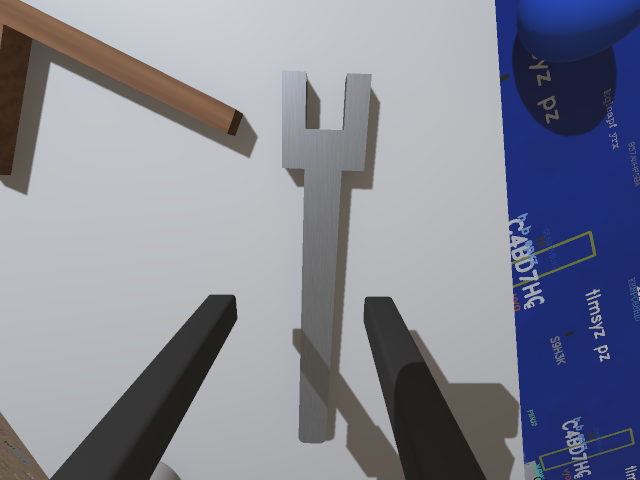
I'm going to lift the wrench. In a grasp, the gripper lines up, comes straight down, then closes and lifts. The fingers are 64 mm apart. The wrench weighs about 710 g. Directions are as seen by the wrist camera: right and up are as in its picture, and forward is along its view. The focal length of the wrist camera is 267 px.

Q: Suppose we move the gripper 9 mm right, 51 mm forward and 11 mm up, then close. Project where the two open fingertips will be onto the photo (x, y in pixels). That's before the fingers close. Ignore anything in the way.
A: [272, 272] and [363, 273]

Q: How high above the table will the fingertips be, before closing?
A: 5 mm

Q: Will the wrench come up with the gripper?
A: Yes

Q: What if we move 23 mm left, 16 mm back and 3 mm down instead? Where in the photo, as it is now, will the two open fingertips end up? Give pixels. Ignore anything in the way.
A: [174, 321] and [317, 323]

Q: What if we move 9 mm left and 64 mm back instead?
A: [132, 365] and [368, 368]

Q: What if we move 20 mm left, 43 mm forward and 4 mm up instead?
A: [228, 284] and [323, 285]
